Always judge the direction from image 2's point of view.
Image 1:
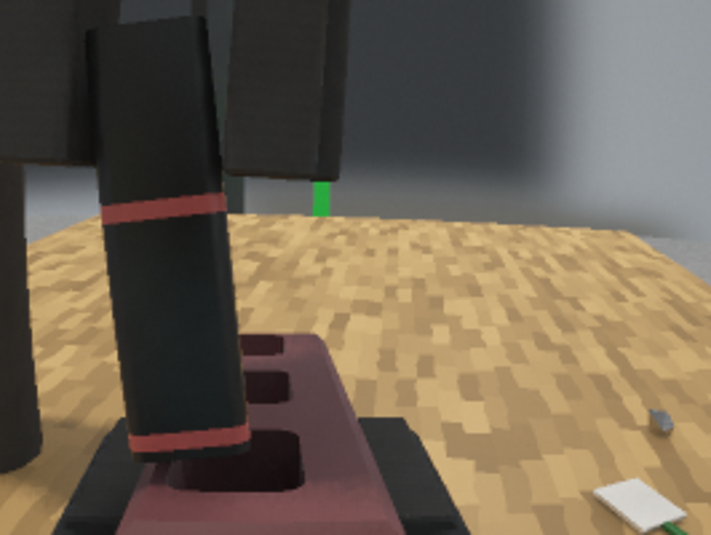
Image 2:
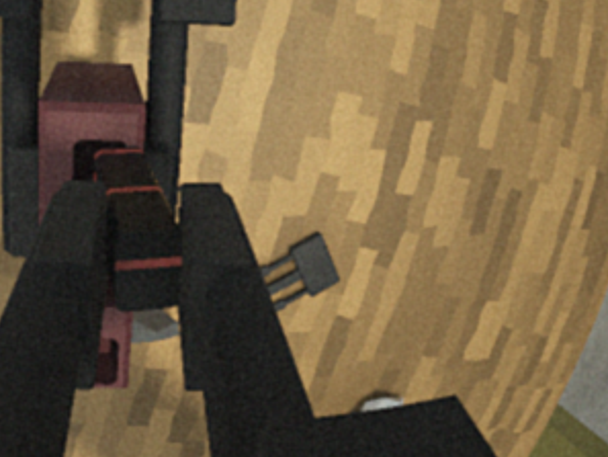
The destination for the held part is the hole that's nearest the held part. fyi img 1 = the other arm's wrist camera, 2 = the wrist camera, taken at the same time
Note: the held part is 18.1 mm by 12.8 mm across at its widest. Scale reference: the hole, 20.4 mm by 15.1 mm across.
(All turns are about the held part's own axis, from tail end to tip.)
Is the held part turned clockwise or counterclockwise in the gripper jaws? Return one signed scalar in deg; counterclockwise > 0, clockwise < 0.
0
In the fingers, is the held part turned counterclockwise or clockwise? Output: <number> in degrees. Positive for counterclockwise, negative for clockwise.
0
